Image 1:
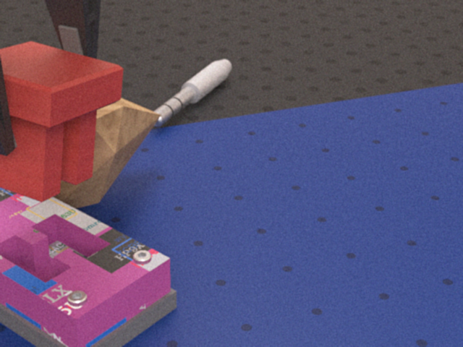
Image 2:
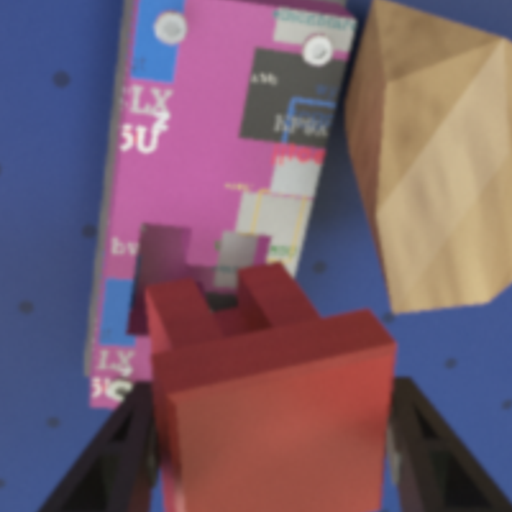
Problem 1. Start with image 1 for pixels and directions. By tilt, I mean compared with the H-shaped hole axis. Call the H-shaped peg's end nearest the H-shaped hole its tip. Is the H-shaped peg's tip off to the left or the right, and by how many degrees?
The left, 8°

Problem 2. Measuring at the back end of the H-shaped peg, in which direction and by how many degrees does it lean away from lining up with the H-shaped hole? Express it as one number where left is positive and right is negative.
-8°

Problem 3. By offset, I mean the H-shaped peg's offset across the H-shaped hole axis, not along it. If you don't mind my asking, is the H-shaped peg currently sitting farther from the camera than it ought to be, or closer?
farther

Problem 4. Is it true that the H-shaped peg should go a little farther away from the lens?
No

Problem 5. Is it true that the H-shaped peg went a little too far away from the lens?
Yes

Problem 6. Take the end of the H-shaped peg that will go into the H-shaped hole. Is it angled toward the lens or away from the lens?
Toward the lens

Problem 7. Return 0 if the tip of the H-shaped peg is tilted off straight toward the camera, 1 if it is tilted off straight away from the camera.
0

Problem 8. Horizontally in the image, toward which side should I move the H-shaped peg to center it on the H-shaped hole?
The right.

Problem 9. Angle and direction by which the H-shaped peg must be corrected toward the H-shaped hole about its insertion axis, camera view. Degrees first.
12° clockwise
